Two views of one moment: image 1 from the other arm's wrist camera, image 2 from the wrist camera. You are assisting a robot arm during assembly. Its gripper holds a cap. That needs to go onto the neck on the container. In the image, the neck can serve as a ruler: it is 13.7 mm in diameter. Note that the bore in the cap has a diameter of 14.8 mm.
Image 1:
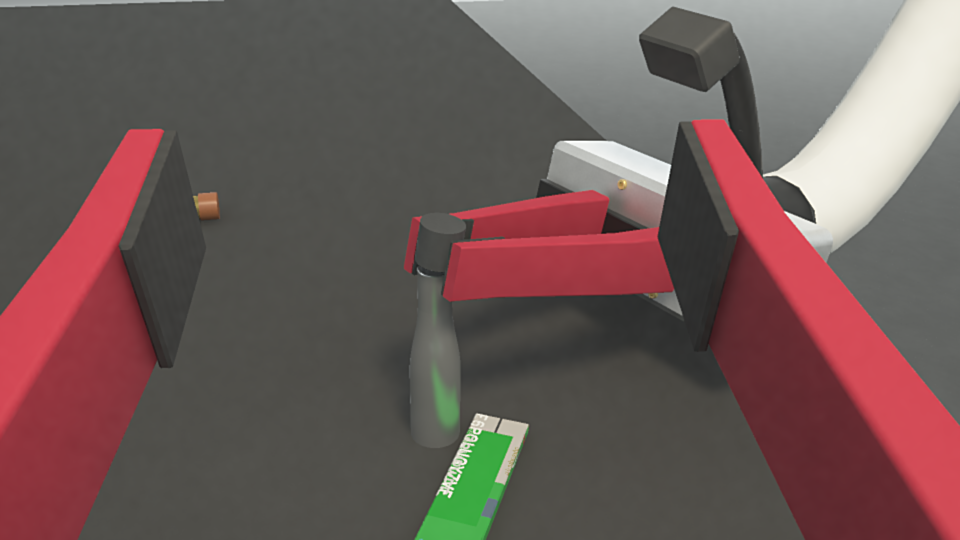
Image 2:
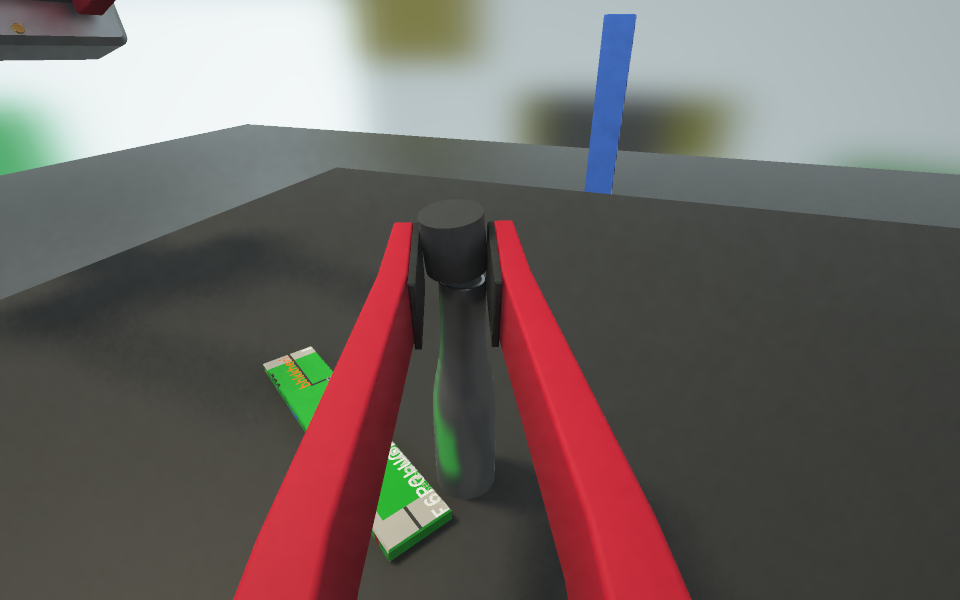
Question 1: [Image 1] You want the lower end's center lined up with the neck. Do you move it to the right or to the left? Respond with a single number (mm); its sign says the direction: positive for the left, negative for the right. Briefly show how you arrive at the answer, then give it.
Lower end at (437, 261), neck at (434, 268)
Gap along the axis ≈ 3.7 mm
Pushed straight on, it lands at (437, 269)
Its miss has a component of 2.4 px to the right
Scale that way ≈ 2.57 px/mm
Offset = 2.4 / 2.57 = 0.9 mm
=> 0.9

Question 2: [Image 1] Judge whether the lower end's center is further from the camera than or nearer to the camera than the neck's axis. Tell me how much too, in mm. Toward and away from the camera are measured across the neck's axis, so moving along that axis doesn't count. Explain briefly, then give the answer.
Image 1: lower end at (437, 261), neck at (434, 268)
Image 2: lower end at (457, 267), neck at (462, 278)
Let g be the gap along the axis, d the offset away from image 1's camera, and s the offset to the right in image 1
s ≈ 0.9 mm
In image 1 it looks 2.8 mm out along the axis: 0.88 g + 0.48 d = 2.8
In image 2 it looks -1.3 mm across the axis (right is positive): 0.83 d - 0.56 s = -1.3
Solving: g = 3.7 mm, d = -1.0 mm
=> Nearer, 1.0 mm

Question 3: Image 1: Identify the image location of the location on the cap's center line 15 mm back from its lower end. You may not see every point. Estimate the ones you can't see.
(442, 226)

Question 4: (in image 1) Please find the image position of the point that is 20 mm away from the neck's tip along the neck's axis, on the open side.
(434, 221)

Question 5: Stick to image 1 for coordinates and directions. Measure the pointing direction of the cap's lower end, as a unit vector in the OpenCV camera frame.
[-0.16, 0.86, 0.48]

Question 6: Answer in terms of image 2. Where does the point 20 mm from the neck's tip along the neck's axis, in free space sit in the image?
(460, 210)

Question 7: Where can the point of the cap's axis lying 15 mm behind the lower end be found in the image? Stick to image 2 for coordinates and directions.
(451, 218)

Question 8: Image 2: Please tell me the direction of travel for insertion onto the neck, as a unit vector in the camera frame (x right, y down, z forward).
[0.00, 0.87, 0.49]

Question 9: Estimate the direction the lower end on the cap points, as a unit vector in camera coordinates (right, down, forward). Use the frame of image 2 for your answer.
[0.08, 0.81, 0.58]

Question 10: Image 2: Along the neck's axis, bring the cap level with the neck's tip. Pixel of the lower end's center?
(457, 279)

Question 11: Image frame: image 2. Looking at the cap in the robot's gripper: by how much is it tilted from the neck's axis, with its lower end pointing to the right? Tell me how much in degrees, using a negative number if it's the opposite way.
5

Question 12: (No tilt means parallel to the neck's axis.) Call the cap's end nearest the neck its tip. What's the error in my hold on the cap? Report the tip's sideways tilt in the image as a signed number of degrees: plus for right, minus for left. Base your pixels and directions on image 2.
5°

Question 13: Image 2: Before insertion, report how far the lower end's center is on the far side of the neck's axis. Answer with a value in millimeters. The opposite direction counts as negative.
-0.2
